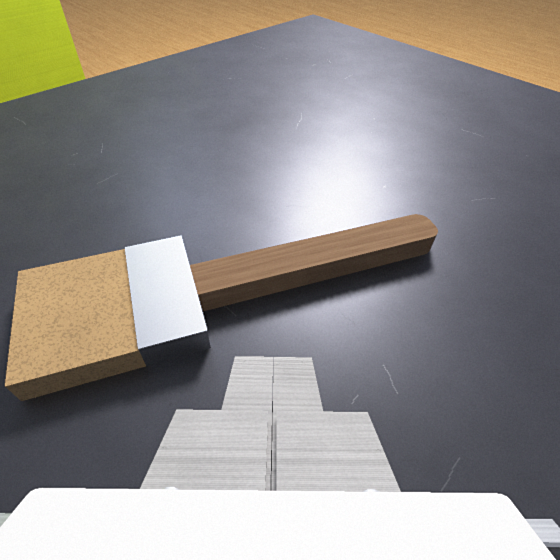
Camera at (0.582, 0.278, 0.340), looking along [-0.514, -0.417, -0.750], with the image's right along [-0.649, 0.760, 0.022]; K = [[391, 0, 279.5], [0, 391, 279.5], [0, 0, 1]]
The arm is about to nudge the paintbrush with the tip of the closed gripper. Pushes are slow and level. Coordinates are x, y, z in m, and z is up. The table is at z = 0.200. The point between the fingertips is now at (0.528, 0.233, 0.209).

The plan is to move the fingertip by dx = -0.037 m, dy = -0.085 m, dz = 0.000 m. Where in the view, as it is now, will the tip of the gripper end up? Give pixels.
(195, 223)

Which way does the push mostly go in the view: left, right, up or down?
up

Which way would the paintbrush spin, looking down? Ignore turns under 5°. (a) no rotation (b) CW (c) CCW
c

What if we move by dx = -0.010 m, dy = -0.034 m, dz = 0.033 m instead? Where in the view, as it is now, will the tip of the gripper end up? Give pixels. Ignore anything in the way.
(220, 252)

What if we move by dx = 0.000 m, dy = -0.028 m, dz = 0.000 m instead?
(220, 331)
